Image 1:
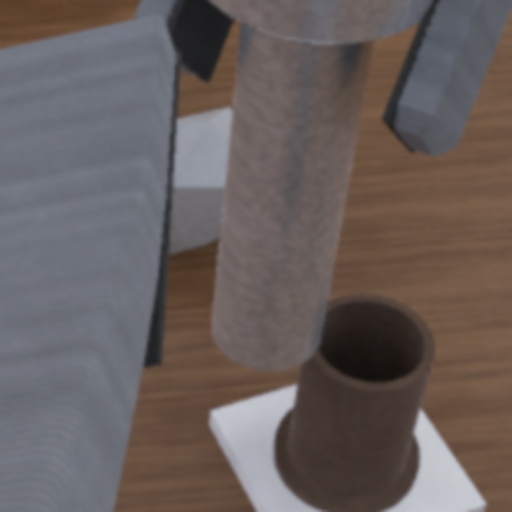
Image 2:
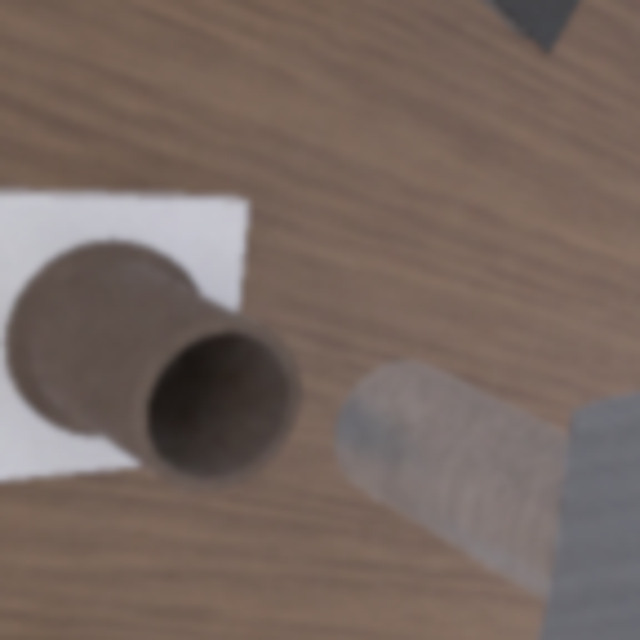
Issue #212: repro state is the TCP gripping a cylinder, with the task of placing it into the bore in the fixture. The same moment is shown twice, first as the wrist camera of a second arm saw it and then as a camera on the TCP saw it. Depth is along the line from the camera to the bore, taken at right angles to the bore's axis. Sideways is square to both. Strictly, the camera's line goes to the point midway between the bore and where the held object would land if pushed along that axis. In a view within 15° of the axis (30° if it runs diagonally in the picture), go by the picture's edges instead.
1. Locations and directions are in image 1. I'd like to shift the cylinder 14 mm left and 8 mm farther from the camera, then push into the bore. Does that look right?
Not yet. That move goes the wrong way. Move the cylinder 14 mm right and 8 mm farther from the camera. Then push it straight in.
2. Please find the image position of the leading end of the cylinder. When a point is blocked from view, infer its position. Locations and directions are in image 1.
(265, 337)
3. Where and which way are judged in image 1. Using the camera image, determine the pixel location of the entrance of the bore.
(370, 340)
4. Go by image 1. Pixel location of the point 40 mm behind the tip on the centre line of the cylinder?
(299, 88)
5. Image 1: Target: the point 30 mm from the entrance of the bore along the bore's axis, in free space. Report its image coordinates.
(406, 171)
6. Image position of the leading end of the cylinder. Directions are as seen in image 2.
(388, 423)
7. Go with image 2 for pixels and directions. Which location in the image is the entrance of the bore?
(220, 405)
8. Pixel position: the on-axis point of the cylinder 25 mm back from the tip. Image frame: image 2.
(540, 506)
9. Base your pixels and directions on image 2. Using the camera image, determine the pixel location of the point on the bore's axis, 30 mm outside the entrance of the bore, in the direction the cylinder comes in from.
(392, 511)
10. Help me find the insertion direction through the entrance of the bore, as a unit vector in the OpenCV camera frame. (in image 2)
[-0.69, -0.27, 0.67]
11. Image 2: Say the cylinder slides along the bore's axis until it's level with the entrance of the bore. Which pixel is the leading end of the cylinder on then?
(359, 407)
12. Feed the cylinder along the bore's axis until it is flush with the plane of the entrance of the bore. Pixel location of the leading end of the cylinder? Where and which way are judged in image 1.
(261, 365)
